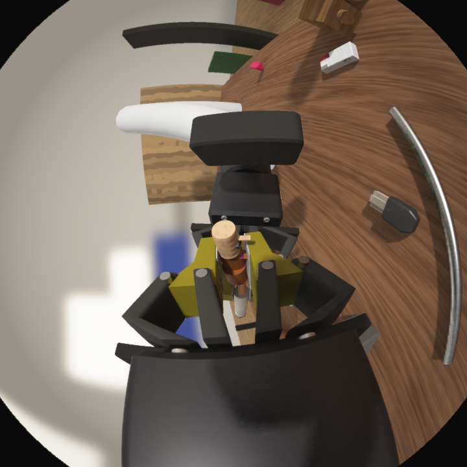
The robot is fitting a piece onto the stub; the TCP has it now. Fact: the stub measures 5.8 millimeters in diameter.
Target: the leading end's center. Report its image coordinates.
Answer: (237, 275)

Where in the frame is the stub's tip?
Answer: (242, 280)

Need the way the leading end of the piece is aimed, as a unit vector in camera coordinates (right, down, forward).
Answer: [0.14, 0.62, 0.78]

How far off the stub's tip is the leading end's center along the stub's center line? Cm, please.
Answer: 1.0 cm

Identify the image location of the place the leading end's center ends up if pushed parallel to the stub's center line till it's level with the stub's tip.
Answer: (237, 282)

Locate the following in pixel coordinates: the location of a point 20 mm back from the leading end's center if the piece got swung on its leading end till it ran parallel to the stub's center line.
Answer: (237, 259)

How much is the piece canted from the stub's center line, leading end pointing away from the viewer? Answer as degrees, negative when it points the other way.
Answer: 1

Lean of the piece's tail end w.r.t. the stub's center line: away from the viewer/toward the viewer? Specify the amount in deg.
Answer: toward, 1 degree

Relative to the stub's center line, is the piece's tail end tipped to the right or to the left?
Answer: left

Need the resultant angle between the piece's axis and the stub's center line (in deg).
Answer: 7 degrees
